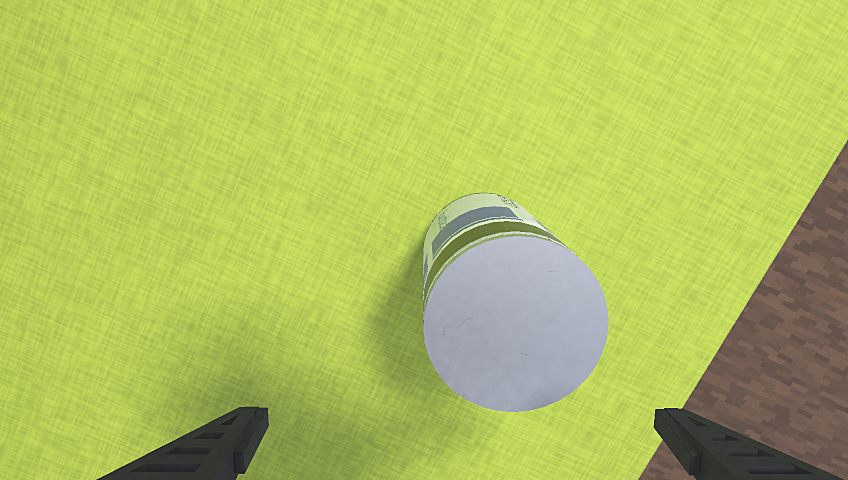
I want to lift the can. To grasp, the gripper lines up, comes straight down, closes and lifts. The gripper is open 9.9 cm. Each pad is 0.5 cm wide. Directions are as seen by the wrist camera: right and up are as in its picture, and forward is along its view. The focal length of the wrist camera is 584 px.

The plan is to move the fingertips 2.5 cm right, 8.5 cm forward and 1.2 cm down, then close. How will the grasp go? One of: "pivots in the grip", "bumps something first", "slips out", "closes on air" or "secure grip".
slips out
